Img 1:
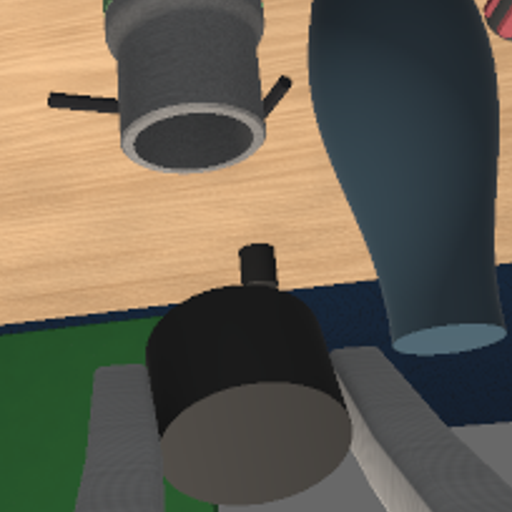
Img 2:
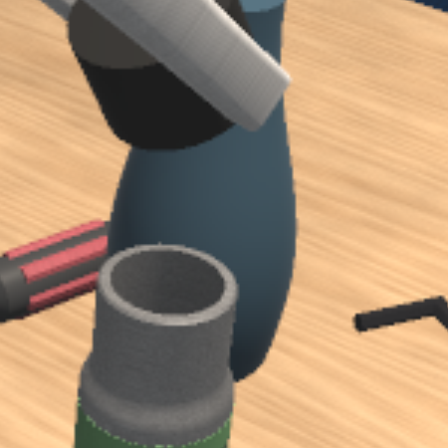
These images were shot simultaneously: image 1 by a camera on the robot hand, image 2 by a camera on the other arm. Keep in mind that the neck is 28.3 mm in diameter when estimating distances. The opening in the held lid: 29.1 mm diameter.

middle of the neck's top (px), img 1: (193,142)
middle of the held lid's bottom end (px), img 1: (232,347)
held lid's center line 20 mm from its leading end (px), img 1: (253,438)
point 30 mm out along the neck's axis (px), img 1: (205,289)
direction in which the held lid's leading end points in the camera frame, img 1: [-0.07, -0.62, 0.78]
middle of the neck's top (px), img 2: (167,281)
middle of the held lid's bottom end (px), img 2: (183,90)
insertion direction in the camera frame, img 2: [-0.09, 0.87, 0.49]
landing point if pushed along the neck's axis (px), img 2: (166,265)
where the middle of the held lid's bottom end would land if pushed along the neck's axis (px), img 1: (215,150)

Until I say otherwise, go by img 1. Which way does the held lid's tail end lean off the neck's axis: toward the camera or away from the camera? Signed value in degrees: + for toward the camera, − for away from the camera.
27

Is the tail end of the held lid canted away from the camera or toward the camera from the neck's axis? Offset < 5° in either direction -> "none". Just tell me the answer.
toward

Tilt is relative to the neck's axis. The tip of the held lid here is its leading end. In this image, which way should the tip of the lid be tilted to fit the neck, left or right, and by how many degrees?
Right, 5 degrees

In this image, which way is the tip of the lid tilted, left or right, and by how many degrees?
Left, 5 degrees

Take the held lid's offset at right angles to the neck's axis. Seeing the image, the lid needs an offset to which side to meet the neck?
The left

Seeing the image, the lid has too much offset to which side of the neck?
The right

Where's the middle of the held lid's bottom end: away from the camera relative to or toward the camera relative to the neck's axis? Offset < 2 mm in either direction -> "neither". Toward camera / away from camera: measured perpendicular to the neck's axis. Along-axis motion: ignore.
away

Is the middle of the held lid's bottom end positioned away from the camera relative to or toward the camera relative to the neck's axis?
away
